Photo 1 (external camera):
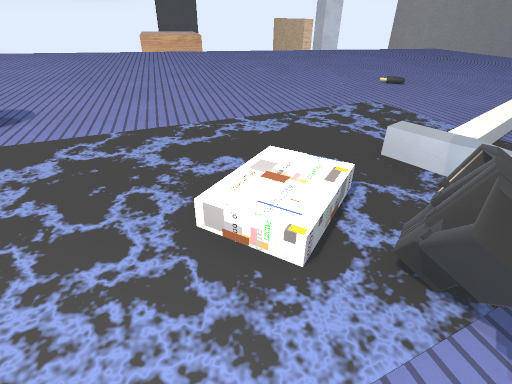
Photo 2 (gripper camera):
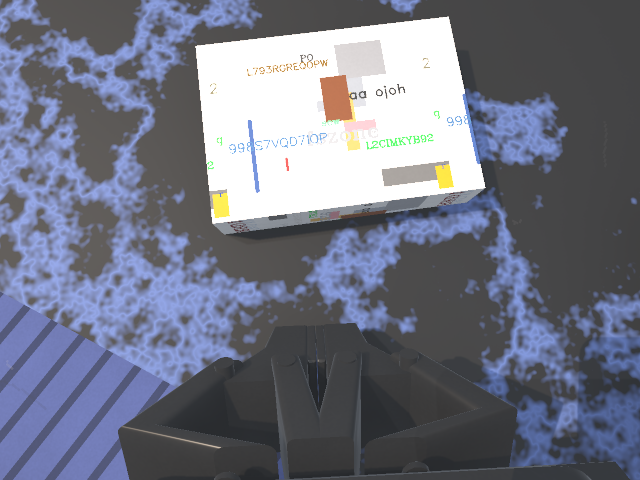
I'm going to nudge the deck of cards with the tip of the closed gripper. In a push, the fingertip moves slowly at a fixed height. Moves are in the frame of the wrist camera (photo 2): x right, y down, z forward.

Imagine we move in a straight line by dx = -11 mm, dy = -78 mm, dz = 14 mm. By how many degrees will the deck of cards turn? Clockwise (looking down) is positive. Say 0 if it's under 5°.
27

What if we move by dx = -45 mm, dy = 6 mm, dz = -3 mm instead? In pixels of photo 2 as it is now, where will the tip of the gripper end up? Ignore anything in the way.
(163, 379)
